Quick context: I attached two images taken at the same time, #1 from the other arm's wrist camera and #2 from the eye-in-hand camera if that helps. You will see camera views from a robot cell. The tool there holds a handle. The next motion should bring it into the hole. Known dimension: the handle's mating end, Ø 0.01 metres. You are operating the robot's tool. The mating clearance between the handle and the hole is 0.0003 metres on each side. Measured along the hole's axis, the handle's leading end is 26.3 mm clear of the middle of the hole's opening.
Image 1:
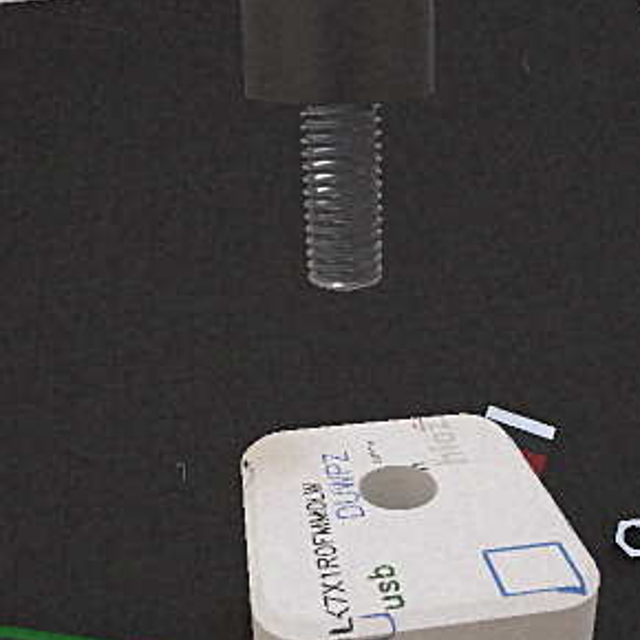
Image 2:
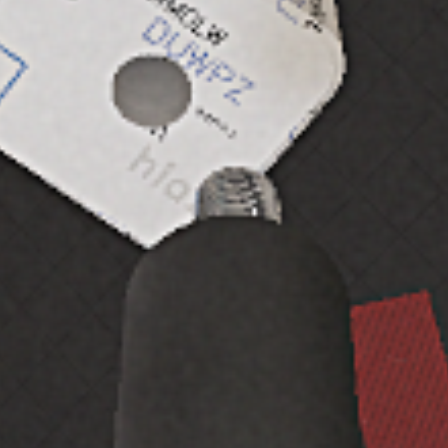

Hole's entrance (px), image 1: x=397, y=486
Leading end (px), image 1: x=345, y=278
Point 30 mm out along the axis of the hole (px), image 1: x=398, y=273
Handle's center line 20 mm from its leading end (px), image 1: x=340, y=122
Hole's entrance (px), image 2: x=151, y=91
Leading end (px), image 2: x=236, y=203
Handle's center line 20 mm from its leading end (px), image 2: x=236, y=294
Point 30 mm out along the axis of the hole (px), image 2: x=137, y=199
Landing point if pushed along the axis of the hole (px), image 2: x=236, y=108
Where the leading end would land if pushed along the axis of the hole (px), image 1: x=349, y=451

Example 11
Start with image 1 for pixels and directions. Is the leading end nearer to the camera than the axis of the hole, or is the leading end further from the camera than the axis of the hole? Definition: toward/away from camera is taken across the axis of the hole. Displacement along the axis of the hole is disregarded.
Further

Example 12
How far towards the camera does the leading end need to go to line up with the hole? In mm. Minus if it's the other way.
9.2

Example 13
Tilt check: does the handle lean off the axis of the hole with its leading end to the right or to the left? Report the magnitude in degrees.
0.2° right

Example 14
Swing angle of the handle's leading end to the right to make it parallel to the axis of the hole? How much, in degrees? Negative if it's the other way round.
-0.2

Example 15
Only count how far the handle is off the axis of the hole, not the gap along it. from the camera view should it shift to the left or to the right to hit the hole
to the right

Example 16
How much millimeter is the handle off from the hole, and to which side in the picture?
6.6 mm to the left
